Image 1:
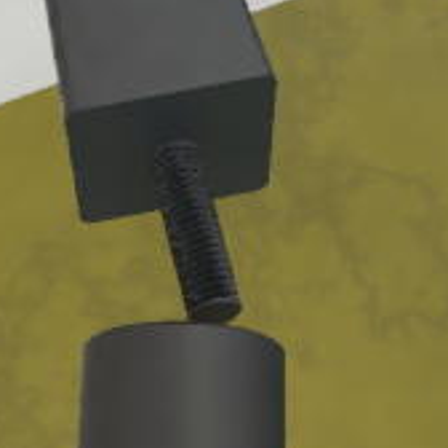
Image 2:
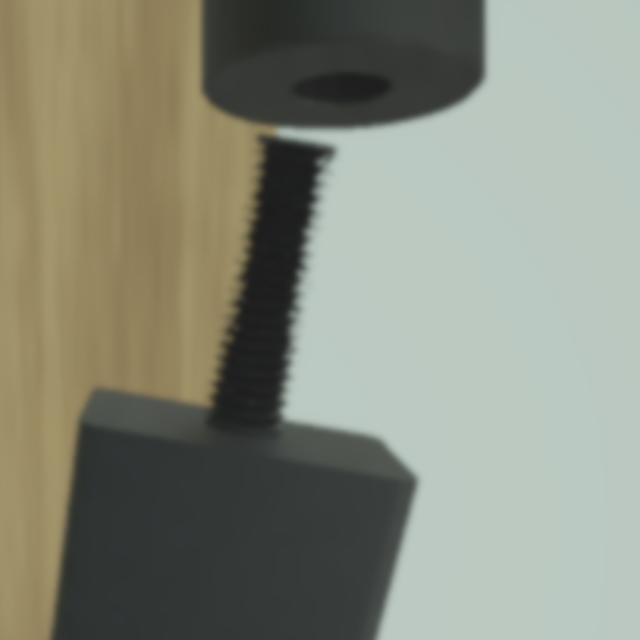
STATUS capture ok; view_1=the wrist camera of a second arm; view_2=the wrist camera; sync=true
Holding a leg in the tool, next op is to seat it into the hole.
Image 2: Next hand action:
Swing the leg's back end 11° to the right and 13° toward the viewer, pivoting on its tip. Move the leg 3 mm to the right and 4 mm away from the viewer. Then push it straight in.
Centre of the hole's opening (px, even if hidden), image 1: [183, 348]
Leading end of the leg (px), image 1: [215, 315]
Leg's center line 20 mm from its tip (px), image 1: [174, 156]
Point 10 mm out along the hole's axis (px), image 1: [185, 253]
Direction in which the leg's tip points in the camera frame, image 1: [0.21, 0.84, -0.51]
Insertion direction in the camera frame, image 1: [-0.03, 0.93, -0.36]
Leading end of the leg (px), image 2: [297, 140]
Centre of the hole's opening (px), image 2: [341, 90]
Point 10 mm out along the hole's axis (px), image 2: [342, 228]
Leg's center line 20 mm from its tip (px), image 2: [243, 424]
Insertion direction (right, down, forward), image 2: [0.00, -1.00, 0.05]
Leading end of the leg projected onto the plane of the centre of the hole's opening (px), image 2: [296, 75]
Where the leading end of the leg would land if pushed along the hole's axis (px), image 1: [214, 358]

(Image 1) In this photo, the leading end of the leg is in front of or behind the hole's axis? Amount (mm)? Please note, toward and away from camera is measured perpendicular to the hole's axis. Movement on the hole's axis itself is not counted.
Behind, 4 mm

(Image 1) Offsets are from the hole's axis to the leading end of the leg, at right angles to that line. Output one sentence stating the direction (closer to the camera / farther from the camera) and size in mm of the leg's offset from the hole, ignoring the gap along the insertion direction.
The leg is 4 mm farther from the camera.
